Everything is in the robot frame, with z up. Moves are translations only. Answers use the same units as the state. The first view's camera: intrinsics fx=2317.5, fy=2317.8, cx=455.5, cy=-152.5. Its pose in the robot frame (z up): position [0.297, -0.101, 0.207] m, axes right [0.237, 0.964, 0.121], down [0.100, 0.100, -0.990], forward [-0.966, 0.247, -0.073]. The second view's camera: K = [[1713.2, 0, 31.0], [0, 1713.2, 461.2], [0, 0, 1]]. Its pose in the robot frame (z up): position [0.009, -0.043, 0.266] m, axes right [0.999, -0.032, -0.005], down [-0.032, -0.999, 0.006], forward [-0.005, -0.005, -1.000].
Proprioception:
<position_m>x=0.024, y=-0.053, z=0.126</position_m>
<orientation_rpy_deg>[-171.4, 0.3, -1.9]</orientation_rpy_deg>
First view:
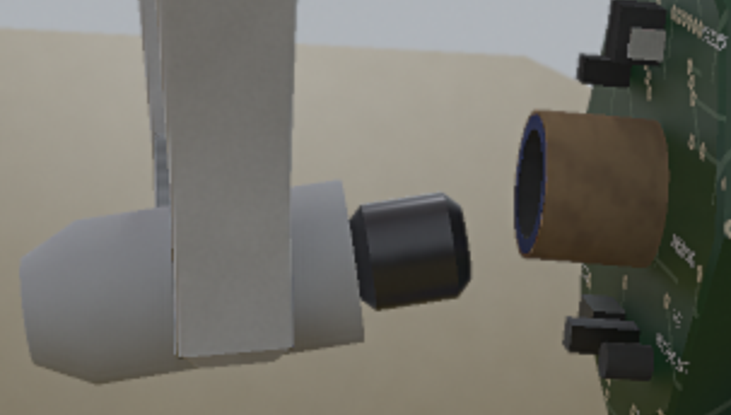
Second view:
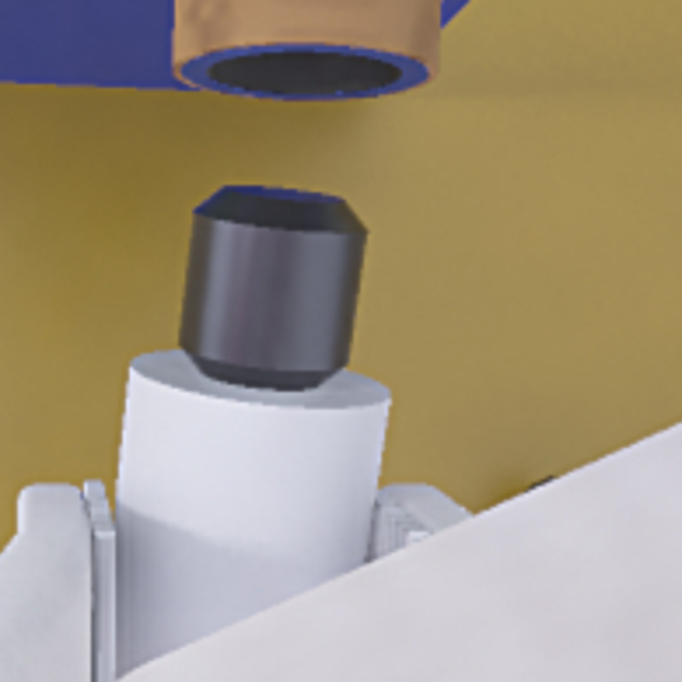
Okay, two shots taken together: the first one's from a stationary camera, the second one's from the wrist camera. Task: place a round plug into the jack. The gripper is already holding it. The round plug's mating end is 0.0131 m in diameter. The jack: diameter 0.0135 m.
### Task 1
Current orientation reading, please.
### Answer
[-171.4, 0.3, -1.9]
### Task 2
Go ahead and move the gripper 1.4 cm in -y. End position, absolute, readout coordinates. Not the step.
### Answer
x=0.024, y=-0.067, z=0.126
